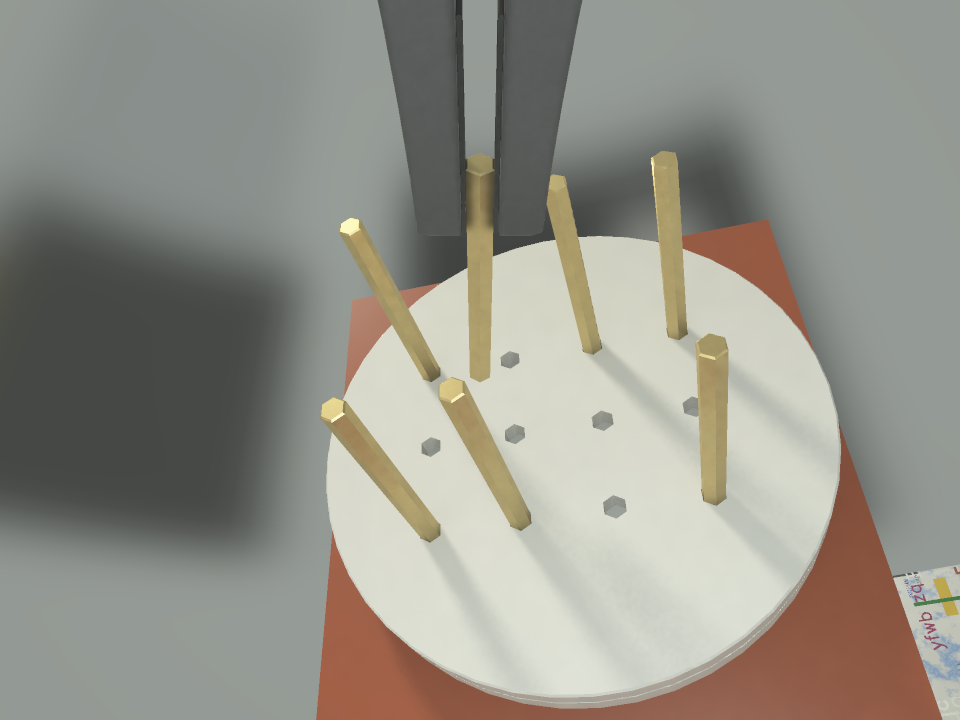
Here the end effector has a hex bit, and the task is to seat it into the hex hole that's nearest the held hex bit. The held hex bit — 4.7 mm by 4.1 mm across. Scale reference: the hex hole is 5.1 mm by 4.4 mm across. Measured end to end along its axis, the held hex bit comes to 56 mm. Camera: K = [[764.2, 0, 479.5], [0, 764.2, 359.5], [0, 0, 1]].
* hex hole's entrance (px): (514, 434)
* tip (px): (480, 373)
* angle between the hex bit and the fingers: 0°
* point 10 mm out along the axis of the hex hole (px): (504, 411)
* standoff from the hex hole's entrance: 18.2 mm
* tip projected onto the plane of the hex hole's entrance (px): (500, 417)

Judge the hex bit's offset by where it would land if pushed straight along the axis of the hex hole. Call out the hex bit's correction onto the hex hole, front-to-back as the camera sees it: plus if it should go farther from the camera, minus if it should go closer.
-5.4 mm

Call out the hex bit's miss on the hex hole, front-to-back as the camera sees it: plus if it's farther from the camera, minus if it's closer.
+5.4 mm

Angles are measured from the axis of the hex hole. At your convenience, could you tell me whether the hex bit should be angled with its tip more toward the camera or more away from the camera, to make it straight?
Toward

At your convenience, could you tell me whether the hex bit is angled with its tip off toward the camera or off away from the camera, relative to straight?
Away

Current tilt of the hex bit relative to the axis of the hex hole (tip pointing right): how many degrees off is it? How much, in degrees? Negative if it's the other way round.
-13

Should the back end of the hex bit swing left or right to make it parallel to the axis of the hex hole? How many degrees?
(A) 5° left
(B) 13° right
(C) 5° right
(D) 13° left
D
